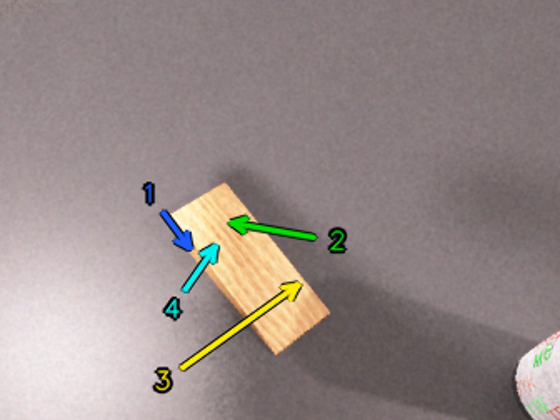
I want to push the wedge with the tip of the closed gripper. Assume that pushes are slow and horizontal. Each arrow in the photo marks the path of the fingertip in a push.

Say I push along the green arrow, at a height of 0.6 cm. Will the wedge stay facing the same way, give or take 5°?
No.
